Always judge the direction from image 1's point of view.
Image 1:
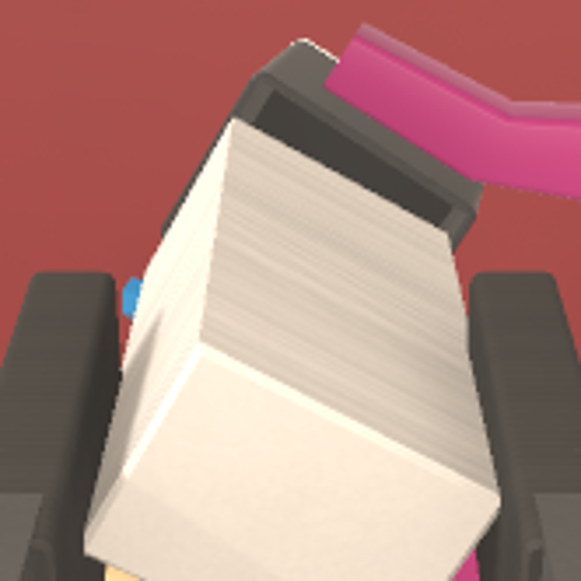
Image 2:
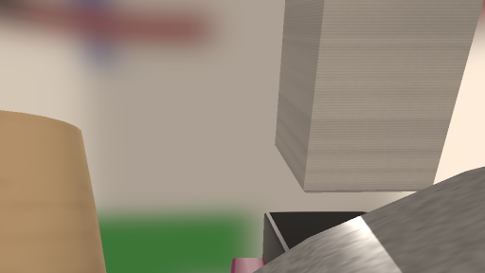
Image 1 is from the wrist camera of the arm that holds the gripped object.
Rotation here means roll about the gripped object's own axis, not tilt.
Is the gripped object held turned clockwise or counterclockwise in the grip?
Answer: clockwise
